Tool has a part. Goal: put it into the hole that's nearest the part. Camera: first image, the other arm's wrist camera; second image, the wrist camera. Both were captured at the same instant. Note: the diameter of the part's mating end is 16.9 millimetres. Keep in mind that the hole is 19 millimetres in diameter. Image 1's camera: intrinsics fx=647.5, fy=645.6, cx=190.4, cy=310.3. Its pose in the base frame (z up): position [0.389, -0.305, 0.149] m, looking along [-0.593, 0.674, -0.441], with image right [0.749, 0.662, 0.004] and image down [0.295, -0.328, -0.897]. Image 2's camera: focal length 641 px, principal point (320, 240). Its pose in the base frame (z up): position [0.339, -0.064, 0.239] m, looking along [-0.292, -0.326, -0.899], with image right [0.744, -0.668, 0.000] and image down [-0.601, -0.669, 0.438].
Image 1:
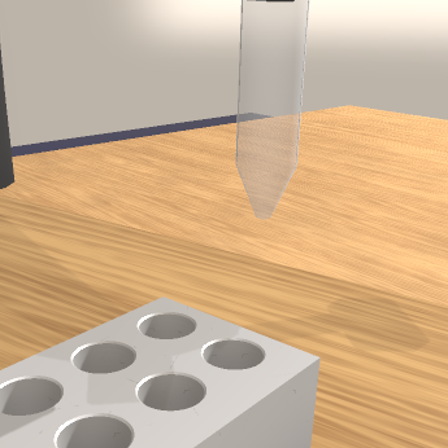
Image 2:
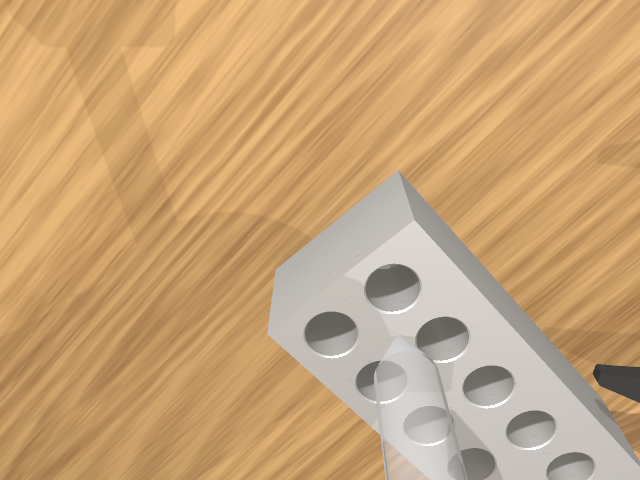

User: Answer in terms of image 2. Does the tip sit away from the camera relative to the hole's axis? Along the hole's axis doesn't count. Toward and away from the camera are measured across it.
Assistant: no
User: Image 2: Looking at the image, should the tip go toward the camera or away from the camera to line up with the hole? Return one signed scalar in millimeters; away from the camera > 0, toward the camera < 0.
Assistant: 8
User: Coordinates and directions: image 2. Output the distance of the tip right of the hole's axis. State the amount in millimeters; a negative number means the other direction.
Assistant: -1
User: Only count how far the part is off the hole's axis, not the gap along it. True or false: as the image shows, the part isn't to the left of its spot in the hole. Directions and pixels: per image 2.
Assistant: False
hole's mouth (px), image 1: (233, 353)
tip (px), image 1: (263, 216)
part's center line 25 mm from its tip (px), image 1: (268, 128)
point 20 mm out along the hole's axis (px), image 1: (235, 295)
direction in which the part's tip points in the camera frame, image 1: [0.00, 0.90, 0.44]
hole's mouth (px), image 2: (393, 289)
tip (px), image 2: (399, 343)
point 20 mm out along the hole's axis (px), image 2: (399, 321)
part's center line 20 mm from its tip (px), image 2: (408, 389)
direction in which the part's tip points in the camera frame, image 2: [0.00, -0.44, 0.90]
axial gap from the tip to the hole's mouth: 43 mm
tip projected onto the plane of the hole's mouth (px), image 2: (385, 269)
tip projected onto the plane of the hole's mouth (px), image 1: (255, 347)
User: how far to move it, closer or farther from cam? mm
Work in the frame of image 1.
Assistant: closer, 5 mm
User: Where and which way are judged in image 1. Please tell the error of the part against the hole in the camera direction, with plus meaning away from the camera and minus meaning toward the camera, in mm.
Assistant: +5 mm
